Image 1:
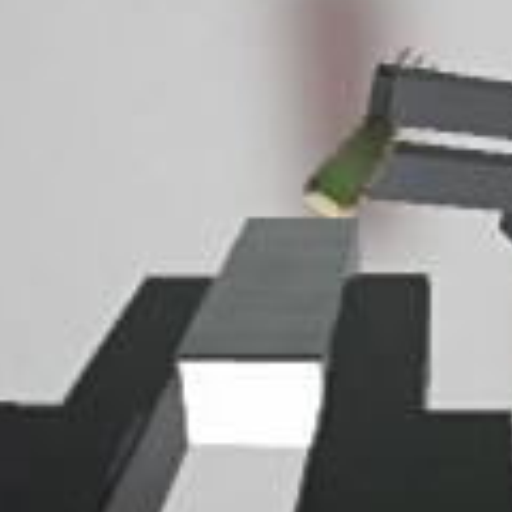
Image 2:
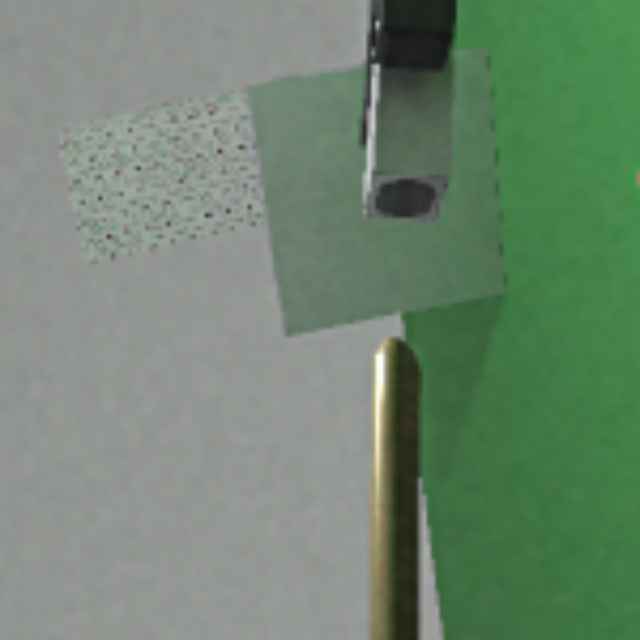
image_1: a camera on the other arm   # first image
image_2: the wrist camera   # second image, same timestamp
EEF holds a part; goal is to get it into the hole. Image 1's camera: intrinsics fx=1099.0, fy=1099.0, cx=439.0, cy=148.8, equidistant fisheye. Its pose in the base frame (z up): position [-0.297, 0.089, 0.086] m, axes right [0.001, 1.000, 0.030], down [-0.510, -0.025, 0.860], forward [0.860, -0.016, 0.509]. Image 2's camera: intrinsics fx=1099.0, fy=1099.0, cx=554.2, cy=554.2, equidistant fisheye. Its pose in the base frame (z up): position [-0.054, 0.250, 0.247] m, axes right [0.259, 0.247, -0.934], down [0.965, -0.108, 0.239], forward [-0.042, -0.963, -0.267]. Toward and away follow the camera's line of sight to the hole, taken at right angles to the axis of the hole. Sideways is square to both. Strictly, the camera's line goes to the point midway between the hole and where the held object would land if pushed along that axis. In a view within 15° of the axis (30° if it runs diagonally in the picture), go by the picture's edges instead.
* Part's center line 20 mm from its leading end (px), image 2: (396, 450)
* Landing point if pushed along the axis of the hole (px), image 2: (403, 198)
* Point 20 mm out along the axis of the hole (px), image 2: (401, 298)
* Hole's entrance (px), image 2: (405, 199)

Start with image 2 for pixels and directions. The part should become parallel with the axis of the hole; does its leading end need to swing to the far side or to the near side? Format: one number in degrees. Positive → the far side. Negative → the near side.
-7

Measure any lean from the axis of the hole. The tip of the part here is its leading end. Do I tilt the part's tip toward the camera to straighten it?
Yes.
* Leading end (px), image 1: (323, 205)
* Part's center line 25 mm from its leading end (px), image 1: (348, 172)

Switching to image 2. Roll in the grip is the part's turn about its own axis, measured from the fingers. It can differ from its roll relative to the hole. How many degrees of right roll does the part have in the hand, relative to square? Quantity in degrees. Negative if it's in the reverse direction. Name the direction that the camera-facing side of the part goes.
-19
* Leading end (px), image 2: (398, 345)
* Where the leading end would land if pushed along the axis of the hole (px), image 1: (306, 254)
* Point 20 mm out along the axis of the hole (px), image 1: (317, 218)

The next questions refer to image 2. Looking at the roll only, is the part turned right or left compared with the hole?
Left

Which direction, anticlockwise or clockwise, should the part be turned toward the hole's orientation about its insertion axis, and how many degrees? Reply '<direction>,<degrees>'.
clockwise,33
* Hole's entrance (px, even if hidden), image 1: (304, 253)

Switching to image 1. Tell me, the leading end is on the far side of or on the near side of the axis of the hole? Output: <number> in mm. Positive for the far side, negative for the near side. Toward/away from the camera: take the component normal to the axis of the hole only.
0
